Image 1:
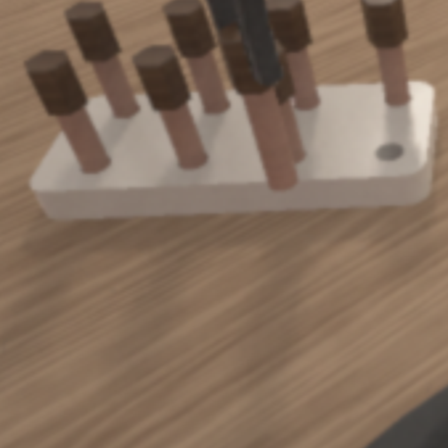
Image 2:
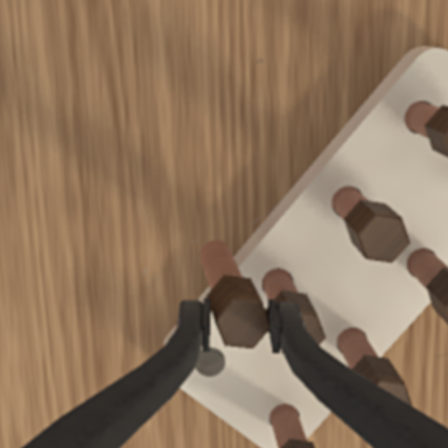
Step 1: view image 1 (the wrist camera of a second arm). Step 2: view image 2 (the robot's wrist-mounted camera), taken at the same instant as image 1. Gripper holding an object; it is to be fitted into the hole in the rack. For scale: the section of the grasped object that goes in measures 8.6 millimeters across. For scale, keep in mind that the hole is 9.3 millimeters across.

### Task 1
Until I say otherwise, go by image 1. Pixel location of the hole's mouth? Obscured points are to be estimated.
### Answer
[389, 152]
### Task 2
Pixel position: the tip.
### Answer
[283, 182]
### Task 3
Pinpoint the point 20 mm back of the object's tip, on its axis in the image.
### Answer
[267, 124]
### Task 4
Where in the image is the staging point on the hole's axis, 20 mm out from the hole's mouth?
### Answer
[379, 99]
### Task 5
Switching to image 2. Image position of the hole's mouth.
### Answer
[209, 362]
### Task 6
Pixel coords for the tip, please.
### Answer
[215, 255]
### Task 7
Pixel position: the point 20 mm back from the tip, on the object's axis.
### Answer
[225, 280]
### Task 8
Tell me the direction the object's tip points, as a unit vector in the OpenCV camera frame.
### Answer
[-0.11, -0.25, 0.96]
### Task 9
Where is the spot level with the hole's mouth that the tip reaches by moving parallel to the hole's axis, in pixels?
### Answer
[213, 247]
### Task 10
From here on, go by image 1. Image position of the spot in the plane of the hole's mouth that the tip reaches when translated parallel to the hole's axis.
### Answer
[289, 200]
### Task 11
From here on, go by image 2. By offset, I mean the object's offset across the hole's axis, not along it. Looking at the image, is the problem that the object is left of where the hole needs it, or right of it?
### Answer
It's right of it.
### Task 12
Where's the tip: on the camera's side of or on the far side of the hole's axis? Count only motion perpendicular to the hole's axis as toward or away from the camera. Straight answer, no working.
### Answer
camera's side
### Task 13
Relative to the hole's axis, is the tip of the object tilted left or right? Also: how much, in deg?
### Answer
3° left
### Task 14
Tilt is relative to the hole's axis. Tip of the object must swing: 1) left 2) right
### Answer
2
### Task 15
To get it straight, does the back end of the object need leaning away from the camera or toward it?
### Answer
Toward the camera
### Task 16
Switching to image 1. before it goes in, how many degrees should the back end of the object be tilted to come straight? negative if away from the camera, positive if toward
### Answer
+4°
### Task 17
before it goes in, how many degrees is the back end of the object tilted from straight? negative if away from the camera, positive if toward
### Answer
-4°
